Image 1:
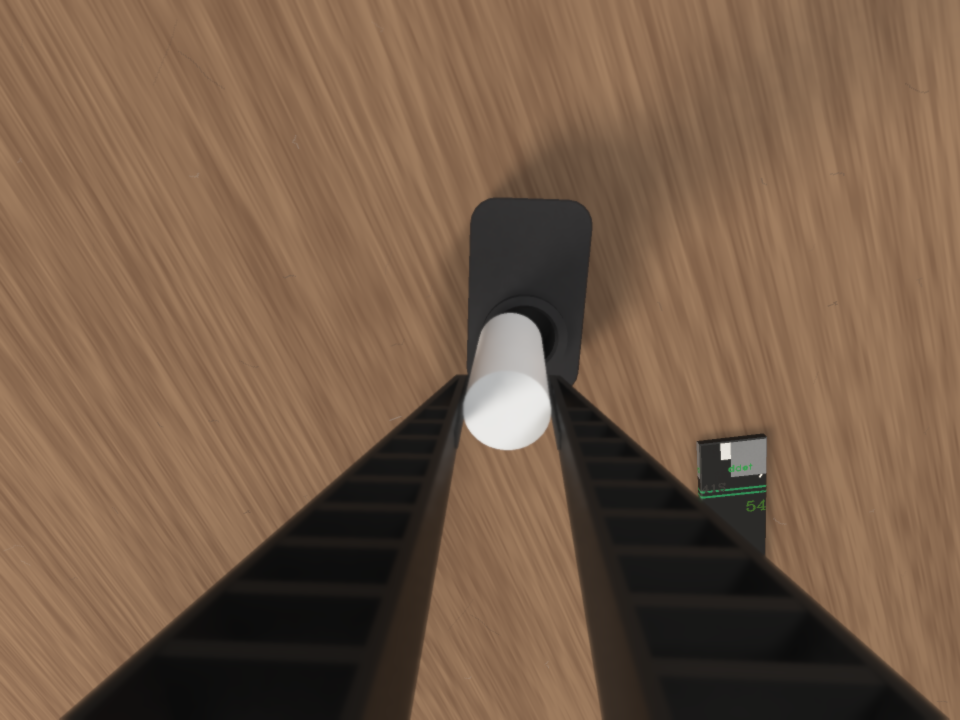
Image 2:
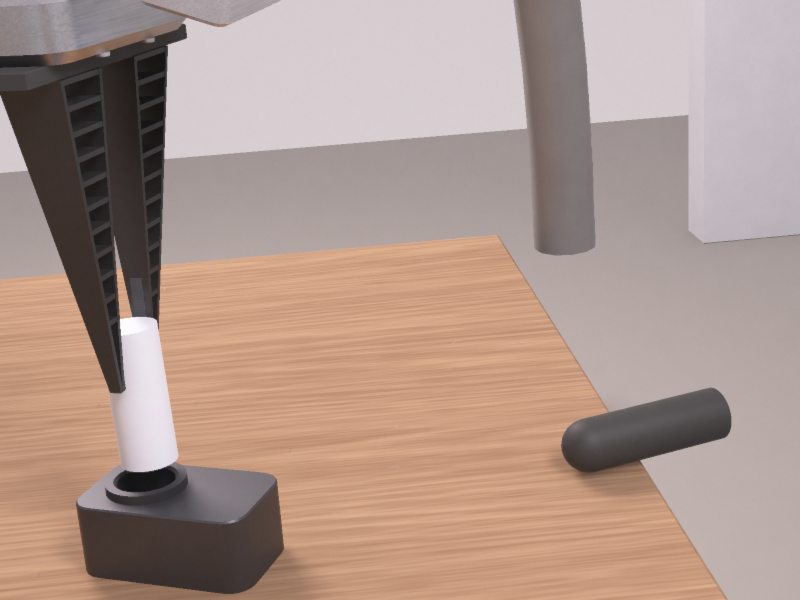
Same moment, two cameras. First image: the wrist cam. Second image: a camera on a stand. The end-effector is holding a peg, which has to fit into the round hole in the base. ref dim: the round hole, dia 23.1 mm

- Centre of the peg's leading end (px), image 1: (510, 343)
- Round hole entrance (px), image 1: (524, 339)
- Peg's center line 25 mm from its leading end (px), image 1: (509, 368)
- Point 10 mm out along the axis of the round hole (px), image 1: (525, 346)
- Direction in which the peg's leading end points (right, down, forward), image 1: [0.07, -0.35, 0.94]
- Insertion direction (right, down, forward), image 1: [0.05, -0.31, 0.95]
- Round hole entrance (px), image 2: (145, 477)
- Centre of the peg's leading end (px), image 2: (149, 460)
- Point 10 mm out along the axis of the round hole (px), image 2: (142, 454)
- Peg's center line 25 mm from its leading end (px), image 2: (139, 400)
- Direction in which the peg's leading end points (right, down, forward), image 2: [0.10, 0.95, 0.28]
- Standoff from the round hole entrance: 5.2 mm
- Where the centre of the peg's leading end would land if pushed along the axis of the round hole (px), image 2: (151, 472)
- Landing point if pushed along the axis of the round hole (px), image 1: (510, 339)
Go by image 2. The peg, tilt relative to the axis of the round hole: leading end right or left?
Right
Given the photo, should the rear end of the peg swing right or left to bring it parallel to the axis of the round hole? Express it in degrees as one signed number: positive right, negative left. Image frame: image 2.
1.5
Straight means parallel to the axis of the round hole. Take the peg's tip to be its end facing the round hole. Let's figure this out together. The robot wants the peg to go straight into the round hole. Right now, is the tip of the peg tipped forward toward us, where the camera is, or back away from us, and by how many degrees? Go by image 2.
Forward toward us, 2.2 degrees.
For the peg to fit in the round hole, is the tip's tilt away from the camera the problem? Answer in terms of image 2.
No
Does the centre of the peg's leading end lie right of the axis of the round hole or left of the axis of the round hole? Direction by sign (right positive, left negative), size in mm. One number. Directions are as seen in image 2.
2.4
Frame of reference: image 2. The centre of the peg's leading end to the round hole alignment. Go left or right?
Left
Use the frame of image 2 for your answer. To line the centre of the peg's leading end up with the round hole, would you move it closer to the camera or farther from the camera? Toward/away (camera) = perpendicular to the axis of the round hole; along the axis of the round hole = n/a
Closer
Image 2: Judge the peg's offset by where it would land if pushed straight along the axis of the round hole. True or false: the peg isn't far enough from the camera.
False
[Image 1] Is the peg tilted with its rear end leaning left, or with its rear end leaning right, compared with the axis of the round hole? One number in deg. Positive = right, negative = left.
-1.3
